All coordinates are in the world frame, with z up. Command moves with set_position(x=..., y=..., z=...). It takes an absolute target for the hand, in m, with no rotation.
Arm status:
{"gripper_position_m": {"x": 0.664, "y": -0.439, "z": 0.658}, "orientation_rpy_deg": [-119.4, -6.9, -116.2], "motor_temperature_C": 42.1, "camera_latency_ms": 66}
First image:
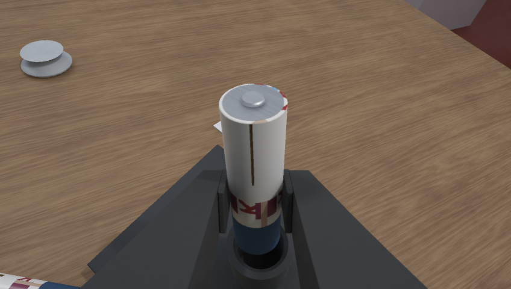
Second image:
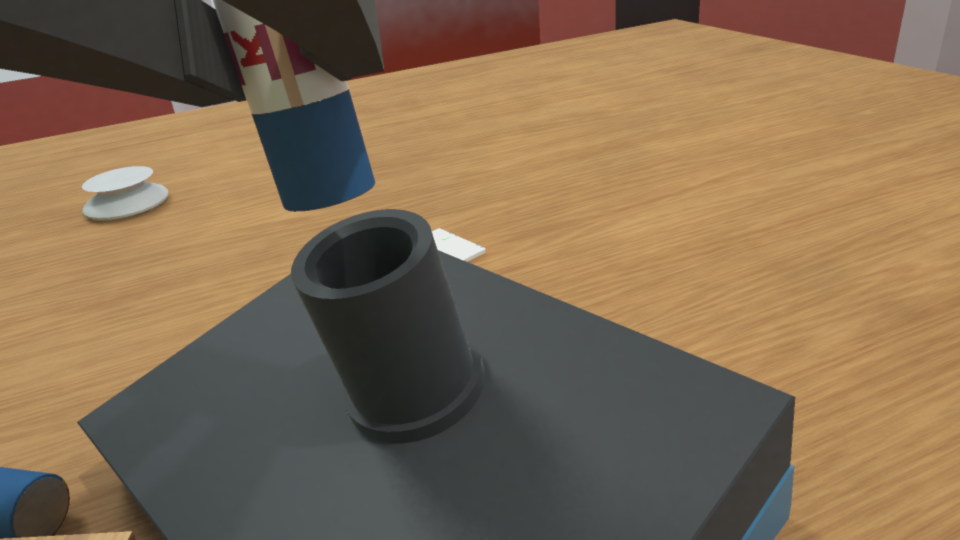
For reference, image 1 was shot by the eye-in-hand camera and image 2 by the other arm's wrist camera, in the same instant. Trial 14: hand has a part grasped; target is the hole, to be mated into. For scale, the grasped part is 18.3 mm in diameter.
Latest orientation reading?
[-119.4, -6.9, -116.2]
